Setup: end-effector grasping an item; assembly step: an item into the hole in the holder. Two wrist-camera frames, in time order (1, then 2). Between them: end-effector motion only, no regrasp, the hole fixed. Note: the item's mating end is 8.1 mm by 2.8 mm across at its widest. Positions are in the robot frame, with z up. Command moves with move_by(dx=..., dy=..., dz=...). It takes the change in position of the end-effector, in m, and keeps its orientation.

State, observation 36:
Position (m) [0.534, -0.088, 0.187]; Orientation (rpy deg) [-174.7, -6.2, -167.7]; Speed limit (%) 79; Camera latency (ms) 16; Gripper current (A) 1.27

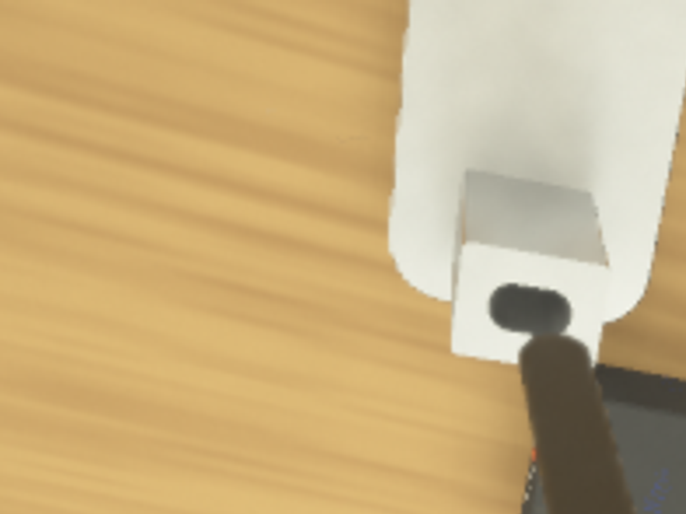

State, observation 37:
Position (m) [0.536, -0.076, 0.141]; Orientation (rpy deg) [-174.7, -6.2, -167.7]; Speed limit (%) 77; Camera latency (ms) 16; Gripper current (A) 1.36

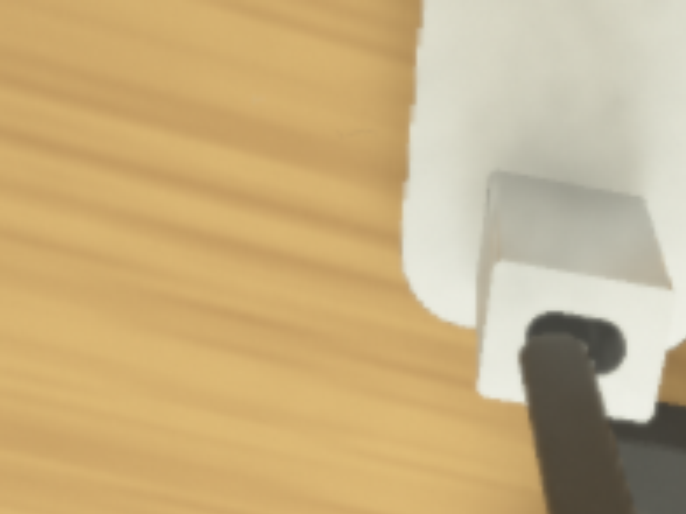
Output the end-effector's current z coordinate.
0.141
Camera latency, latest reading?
16 ms
